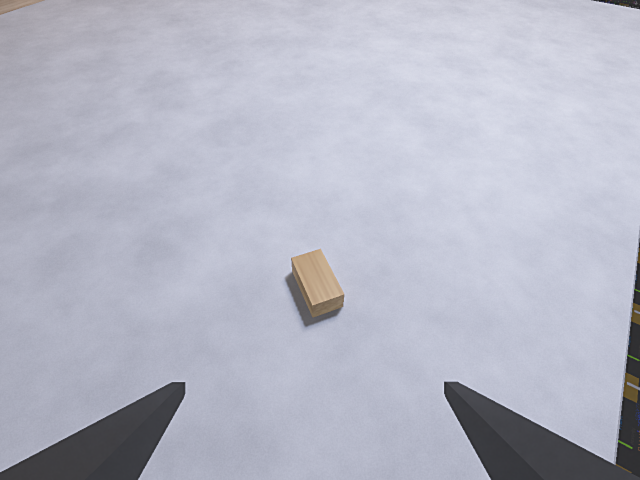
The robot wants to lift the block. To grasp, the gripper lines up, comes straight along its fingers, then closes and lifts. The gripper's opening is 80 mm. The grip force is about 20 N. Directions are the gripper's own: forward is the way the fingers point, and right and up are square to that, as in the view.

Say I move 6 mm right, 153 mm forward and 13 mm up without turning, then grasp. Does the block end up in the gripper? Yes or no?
No

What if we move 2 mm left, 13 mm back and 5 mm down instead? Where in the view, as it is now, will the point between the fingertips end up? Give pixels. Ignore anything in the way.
(307, 425)

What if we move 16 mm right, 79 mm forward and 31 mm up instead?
(346, 256)
